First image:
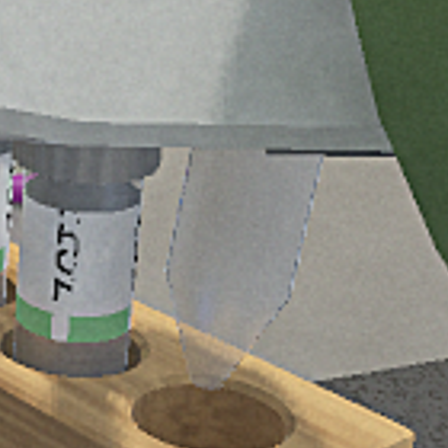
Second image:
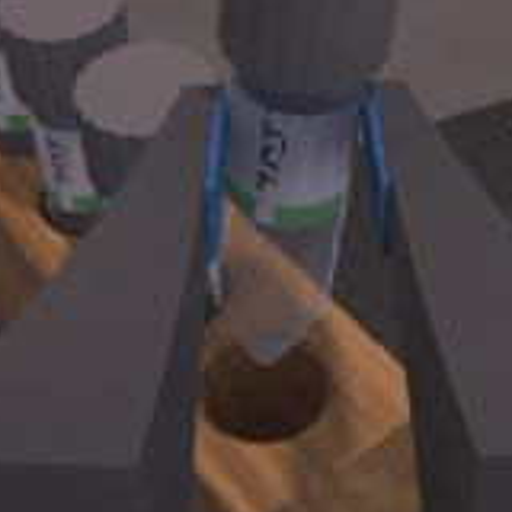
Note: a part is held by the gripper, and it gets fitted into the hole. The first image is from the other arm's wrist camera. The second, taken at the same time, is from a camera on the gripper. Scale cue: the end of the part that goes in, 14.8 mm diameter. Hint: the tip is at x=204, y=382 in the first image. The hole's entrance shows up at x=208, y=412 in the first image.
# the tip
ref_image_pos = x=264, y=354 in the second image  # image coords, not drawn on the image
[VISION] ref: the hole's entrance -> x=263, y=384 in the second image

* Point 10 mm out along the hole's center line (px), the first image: x=217, y=336
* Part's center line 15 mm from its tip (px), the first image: x=230, y=269
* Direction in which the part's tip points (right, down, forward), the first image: [-0.13, 0.94, 0.32]
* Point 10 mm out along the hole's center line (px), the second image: x=260, y=342
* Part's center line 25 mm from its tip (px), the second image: x=279, y=236
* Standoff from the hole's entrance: 2.0 mm
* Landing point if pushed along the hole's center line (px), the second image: x=264, y=362
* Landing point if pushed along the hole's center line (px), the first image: x=203, y=397
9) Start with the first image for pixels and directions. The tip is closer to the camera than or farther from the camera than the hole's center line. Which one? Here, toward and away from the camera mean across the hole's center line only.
Farther
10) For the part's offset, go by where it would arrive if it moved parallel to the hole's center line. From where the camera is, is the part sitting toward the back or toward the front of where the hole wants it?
back
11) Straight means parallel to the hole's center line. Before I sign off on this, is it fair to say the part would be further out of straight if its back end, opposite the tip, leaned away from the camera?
Yes
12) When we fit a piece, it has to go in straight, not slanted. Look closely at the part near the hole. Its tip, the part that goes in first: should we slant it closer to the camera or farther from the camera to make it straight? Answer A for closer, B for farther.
B
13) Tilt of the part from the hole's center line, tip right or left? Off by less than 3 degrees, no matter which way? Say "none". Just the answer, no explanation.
Left
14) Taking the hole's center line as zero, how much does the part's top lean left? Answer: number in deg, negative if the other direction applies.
-6
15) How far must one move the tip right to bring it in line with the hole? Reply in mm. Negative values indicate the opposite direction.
0.8
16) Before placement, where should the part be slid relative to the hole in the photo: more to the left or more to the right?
It should be slid more to the right.
